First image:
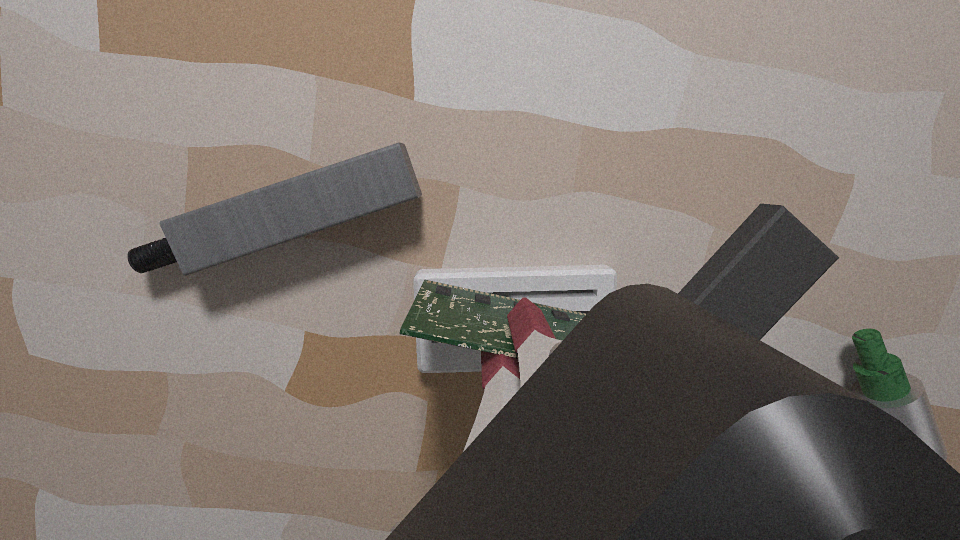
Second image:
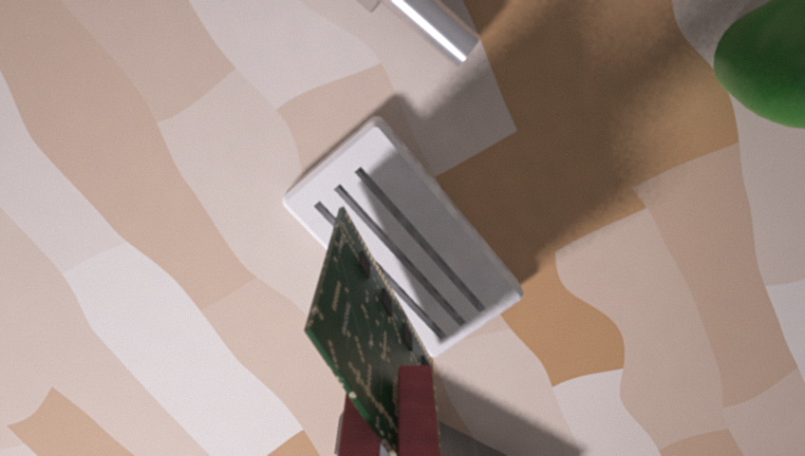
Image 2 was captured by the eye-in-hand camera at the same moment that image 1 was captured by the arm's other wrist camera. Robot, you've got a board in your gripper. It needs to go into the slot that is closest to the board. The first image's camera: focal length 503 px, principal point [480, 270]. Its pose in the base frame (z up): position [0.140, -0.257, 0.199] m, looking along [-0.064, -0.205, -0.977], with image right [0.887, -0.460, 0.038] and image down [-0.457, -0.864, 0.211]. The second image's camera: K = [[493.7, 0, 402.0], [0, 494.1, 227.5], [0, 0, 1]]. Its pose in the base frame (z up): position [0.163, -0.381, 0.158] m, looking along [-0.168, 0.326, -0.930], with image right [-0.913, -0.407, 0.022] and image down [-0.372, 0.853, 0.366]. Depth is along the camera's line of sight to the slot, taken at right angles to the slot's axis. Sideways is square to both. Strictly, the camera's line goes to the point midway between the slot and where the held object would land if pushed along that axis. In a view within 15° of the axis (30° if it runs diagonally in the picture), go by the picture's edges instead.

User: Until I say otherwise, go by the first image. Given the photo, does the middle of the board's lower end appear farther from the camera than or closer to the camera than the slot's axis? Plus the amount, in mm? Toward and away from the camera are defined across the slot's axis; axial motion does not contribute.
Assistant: closer, 1 mm
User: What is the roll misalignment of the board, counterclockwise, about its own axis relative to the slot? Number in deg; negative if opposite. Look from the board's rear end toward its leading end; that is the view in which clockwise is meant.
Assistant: -13
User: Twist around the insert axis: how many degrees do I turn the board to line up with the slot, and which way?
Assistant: 13°, counterclockwise
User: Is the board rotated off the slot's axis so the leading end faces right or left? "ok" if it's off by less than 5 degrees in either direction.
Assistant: ok
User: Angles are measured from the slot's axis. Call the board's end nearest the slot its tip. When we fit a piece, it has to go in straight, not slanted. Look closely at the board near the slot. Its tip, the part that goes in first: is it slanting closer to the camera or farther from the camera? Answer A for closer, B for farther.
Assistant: B
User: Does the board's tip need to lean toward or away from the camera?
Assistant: It needs to lean toward the camera.
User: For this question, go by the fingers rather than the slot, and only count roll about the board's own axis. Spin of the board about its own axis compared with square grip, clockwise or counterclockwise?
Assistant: counterclockwise
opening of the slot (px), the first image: [513, 295]
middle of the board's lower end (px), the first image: [507, 299]
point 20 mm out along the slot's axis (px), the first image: [519, 309]
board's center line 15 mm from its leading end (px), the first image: [510, 309]
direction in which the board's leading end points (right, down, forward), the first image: [-0.01, -0.18, 0.98]
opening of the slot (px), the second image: [383, 274]
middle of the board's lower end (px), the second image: [389, 288]
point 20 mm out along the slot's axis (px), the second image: [382, 305]
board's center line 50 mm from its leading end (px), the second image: [386, 400]
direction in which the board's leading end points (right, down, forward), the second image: [-0.01, -0.40, 0.91]
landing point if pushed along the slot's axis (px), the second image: [389, 280]
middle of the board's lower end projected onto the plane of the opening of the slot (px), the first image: [506, 295]
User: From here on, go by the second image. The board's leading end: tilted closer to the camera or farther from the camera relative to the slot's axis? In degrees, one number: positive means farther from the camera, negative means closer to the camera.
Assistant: -2
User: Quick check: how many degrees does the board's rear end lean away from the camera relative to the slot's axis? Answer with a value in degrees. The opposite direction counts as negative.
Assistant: +2
